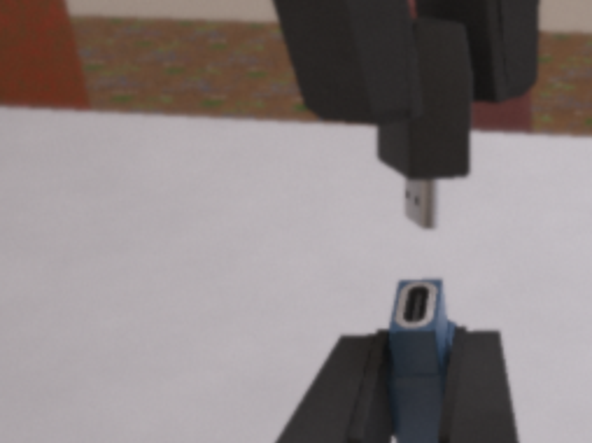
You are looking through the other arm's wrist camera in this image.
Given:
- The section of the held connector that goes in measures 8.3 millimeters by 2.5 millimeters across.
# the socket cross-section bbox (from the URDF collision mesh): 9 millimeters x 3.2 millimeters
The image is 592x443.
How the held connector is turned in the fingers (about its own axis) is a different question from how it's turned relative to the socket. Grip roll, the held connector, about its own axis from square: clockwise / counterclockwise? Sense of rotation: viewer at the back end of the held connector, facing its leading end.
Clockwise

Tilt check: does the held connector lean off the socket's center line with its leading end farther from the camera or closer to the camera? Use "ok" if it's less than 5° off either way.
Closer

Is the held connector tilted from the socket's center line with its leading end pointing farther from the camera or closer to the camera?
Closer
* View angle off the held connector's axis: 76°

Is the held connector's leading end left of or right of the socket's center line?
Right

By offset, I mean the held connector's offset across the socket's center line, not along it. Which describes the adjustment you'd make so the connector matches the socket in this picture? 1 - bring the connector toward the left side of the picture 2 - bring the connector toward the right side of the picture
1
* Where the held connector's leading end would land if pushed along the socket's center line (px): [436, 343]

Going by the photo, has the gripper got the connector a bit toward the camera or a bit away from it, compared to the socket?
A bit toward the camera, 9.7 mm.

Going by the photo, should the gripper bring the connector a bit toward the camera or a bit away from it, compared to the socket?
A bit away from the camera, 9.7 mm.
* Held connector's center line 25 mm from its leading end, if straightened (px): [399, 40]
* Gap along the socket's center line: 19.9 mm
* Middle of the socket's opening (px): [416, 304]
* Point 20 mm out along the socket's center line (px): [400, 185]

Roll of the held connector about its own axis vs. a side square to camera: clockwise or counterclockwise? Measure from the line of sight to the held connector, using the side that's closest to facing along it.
Counterclockwise
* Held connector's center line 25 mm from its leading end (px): [422, 24]
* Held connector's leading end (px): [421, 222]

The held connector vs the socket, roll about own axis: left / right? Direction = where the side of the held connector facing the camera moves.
Right

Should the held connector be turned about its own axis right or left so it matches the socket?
Left

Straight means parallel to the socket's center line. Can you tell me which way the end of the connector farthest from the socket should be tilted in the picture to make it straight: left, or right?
Left

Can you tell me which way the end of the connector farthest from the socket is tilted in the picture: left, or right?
Right
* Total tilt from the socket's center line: 19°
